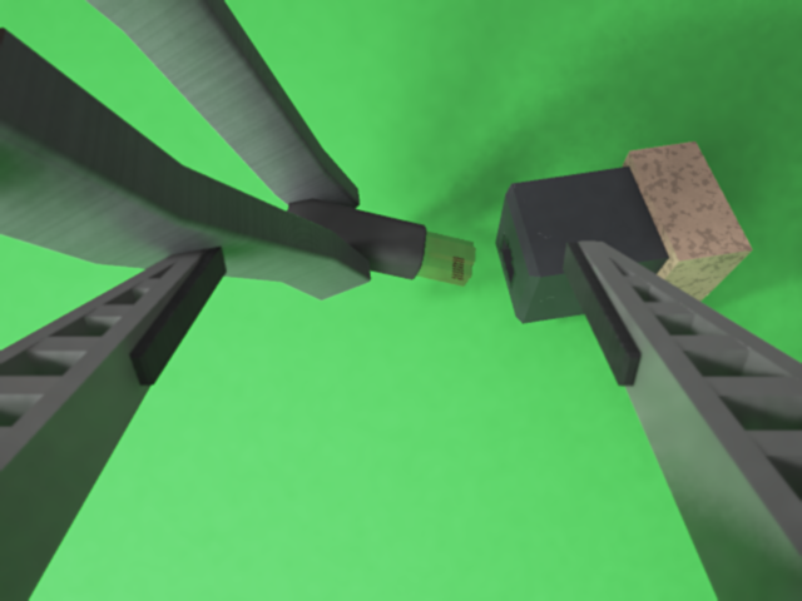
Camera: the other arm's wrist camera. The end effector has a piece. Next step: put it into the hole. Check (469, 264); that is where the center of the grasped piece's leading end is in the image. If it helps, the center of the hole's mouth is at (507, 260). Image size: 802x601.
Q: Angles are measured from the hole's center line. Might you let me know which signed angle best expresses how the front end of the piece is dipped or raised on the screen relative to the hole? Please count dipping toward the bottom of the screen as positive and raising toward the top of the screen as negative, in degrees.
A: +21°
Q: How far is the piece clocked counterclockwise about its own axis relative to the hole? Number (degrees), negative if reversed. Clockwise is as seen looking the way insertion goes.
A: 0
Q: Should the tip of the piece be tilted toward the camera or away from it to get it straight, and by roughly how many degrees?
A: Toward the camera, 8°
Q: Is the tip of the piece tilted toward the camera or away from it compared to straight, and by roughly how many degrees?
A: Away from the camera, 8°
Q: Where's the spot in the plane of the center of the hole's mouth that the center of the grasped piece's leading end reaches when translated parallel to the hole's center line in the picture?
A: (507, 258)
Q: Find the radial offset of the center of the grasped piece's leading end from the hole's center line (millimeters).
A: 1
